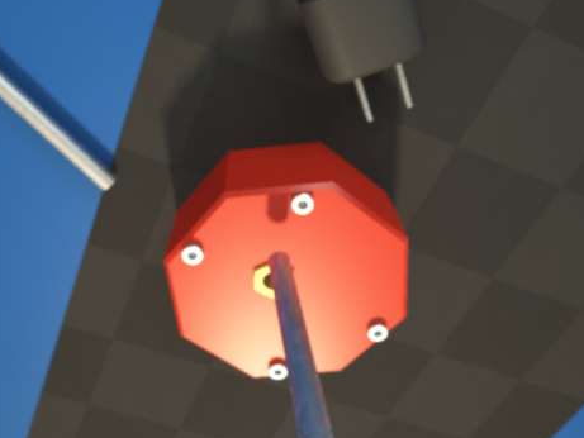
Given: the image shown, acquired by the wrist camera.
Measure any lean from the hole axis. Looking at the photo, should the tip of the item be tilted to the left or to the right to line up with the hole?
To the right.
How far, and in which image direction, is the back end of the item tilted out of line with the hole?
5° to the right
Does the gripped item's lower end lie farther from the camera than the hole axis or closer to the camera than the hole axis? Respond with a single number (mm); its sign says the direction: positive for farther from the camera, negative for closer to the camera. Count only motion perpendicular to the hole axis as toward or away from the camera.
-13.6
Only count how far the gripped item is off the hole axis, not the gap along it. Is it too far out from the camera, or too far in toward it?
Too far in toward the camera, 13.6 mm.
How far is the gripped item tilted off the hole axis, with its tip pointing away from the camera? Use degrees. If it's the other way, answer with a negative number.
-1
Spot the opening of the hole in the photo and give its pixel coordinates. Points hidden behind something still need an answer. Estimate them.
(273,281)
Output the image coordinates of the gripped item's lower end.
(278,260)
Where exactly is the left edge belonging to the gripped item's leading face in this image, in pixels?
(267,261)
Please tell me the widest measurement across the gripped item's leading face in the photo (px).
22 px
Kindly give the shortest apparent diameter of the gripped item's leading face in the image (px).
18 px
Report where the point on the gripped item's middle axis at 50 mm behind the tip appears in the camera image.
(309,405)
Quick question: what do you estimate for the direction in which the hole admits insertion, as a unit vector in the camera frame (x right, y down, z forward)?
[0.00, -0.44, 0.90]
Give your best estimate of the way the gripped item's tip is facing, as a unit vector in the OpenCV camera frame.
[-0.09, -0.46, 0.88]
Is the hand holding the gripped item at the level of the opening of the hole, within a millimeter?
No
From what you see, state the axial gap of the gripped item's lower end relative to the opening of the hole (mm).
7.2 mm
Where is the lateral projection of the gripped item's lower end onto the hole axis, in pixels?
(274,295)
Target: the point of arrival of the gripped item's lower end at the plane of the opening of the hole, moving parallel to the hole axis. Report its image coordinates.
(277,246)
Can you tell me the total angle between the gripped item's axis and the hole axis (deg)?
5°
